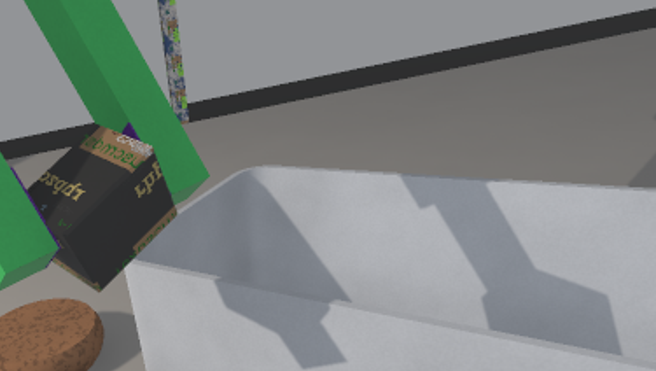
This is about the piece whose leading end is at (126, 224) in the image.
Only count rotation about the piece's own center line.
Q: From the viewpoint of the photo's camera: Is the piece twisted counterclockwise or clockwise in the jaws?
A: counterclockwise
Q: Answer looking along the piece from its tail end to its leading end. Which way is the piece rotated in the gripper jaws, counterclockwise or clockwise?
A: clockwise
